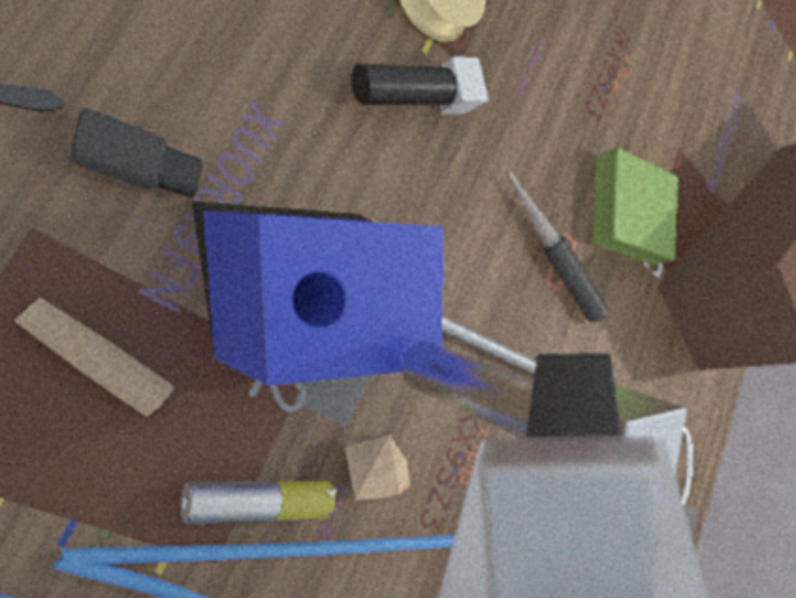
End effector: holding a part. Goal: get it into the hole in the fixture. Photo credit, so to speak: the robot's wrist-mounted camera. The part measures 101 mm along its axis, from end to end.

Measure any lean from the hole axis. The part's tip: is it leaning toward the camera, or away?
toward
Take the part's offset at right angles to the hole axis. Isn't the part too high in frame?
No
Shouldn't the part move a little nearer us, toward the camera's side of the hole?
Yes
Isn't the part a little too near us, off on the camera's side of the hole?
No
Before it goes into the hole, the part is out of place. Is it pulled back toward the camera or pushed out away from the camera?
Pushed out
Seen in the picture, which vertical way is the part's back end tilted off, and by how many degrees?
Down, 3°
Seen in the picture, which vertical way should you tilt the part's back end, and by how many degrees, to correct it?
Up, 3°
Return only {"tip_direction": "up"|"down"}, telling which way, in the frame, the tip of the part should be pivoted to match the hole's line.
{"tip_direction": "down"}
